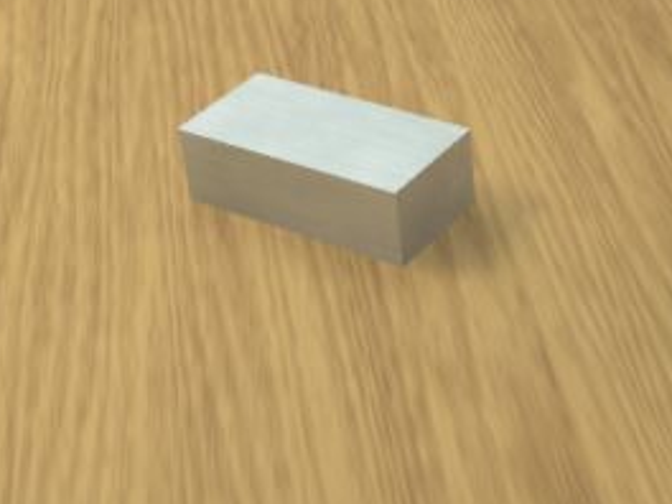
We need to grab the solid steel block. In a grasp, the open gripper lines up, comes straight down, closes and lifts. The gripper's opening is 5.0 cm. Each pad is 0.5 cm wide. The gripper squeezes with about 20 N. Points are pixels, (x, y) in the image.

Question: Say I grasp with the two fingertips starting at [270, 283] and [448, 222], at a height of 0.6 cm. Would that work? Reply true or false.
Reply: false
